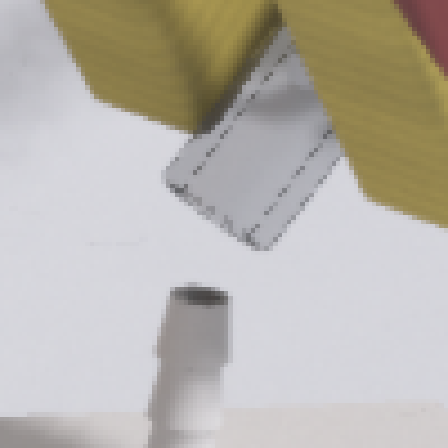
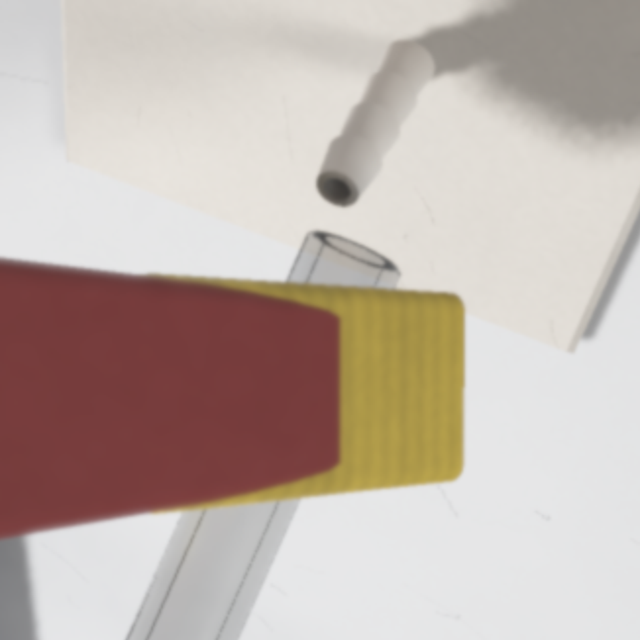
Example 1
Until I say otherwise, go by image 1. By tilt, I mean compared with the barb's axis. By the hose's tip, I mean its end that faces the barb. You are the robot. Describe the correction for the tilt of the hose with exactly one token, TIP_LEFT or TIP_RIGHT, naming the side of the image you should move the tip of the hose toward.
TIP_RIGHT
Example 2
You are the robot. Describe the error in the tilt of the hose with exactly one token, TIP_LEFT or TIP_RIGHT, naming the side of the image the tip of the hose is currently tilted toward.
TIP_LEFT
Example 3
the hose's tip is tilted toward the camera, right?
yes
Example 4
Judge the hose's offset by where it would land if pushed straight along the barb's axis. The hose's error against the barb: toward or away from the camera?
Away
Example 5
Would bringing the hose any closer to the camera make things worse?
No
